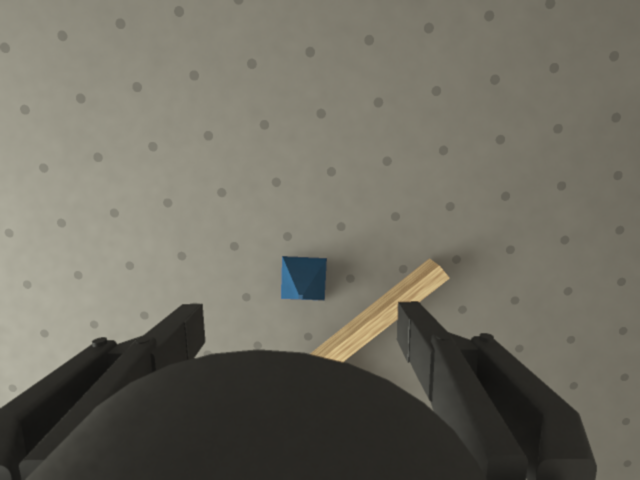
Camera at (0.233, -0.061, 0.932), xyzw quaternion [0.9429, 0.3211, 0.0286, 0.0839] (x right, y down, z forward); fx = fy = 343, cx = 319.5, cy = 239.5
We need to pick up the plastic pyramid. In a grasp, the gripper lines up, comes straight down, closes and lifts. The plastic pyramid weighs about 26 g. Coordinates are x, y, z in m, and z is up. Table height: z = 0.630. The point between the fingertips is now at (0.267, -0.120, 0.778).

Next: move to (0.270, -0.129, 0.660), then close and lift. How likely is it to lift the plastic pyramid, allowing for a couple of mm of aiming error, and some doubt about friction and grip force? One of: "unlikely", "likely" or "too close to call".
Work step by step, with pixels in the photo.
Open fingertips: (248, 273) and (361, 272)
Their height above the table: 0.030 m
Way in: clear.
The fingers overlap it by 0.013 m from their tips.
Width at the pads: 0.017 m
Once gripped, the pads press on it about 20° from head-on.
Weight: about 26 g
Center of mass: (302, 283), 0.006 m horizontally from the middle of where it's gripped
The pads can hold that.
Answer: likely
